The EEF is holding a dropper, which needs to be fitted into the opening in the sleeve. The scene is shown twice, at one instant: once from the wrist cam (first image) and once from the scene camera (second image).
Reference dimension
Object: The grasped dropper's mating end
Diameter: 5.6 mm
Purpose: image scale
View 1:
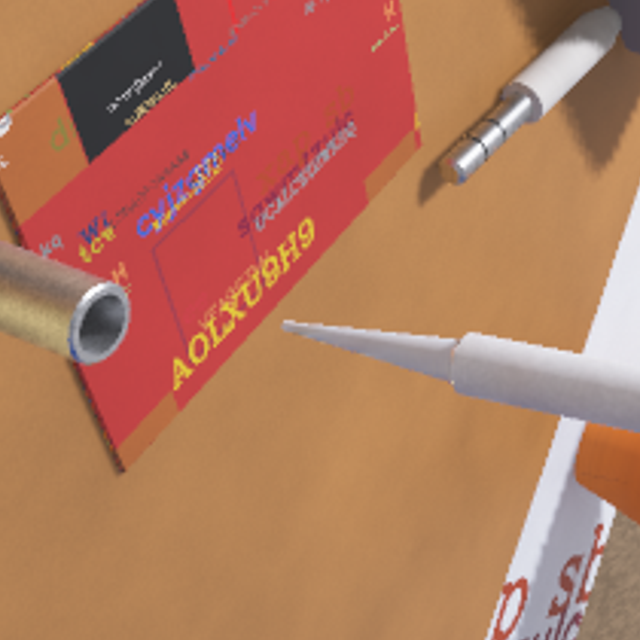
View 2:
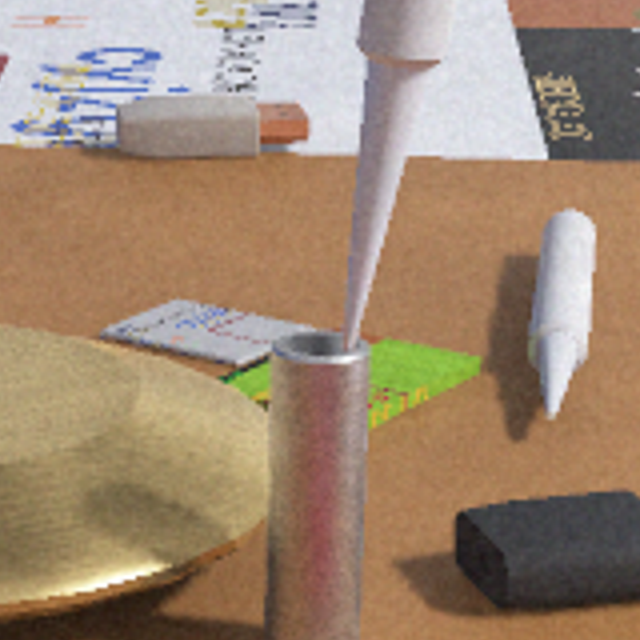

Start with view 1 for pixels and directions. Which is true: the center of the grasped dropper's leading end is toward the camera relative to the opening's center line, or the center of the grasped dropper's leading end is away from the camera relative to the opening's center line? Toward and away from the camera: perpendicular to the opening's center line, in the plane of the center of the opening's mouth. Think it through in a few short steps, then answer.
View 1: tip at (284, 325), opening at (102, 324)
View 2: tip at (346, 348), opening at (320, 344)
Let g be the gap along the axis, d the offset away from view 1's camera, and s the offset downward in view 1
s ≈ -7.8 mm
In view 1 it looks 20.2 mm out along the axis: 0.81 g + 0.59 d + 0.01 s = 20.2
In view 2 it looks -0.3 mm out along the axis: 0.95 g - 0.3 d + 0.07 s = -0.3
Solving: g = 7.8 mm, d = 23.7 mm
So: Away
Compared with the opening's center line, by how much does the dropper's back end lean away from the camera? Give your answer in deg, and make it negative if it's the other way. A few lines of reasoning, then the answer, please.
If it were straight, the dropper would be seen about 60° from end-on
It's seen about 56° from end-on
Its back end leans 60 - 56 = 4° toward the camera, so its tip points away from the camera
So: -4
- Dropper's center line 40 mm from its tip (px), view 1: (561, 383)
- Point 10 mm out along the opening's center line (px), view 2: (323, 246)
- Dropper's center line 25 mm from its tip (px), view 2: (397, 72)
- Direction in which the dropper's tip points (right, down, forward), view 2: [-0.12, 0.90, 0.42]
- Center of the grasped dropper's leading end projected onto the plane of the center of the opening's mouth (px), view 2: (344, 428)
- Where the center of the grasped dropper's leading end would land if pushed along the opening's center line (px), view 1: (234, 307)
